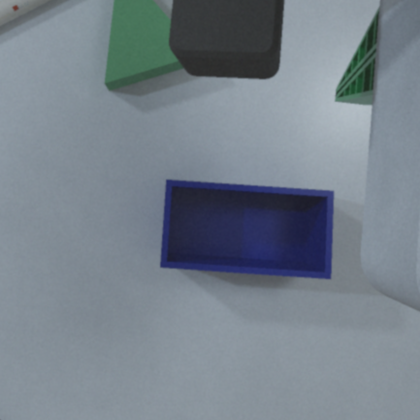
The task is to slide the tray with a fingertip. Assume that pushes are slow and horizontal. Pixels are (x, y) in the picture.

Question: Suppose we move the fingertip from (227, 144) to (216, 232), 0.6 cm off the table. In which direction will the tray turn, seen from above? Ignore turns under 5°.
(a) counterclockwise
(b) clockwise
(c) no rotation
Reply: a
